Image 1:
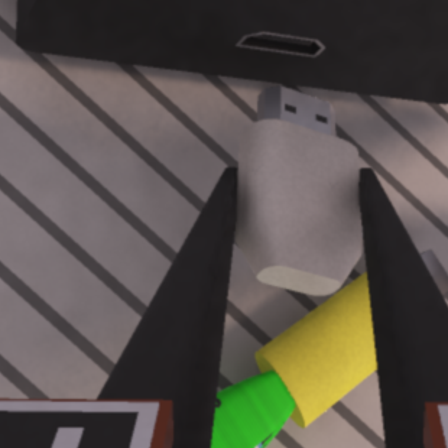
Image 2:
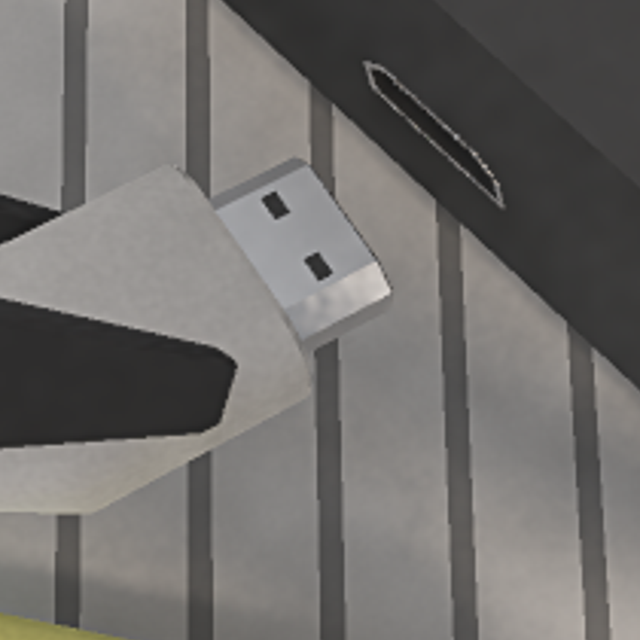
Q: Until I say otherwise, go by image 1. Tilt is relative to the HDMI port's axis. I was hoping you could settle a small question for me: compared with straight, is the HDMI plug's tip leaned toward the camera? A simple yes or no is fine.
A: No
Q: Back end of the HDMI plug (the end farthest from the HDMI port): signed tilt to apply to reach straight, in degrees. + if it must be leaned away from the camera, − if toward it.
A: 12°
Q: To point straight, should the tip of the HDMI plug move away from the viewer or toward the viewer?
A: toward
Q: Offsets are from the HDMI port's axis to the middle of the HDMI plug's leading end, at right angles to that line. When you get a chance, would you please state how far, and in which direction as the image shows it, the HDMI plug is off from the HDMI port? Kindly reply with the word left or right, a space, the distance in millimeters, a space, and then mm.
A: right 2.0 mm
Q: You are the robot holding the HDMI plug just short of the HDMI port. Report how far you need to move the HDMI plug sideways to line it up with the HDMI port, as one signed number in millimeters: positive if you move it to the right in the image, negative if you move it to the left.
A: -2.0 mm
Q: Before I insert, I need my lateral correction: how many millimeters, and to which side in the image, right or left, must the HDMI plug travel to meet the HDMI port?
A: 2.0 mm, left
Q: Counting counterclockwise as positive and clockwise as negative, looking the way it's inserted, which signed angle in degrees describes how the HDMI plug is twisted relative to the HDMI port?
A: -4°
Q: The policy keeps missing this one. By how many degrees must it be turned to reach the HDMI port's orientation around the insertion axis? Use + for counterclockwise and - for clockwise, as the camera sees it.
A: 4°
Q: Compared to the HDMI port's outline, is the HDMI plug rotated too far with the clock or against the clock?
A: with
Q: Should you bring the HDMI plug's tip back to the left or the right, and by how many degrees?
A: The left, 4°
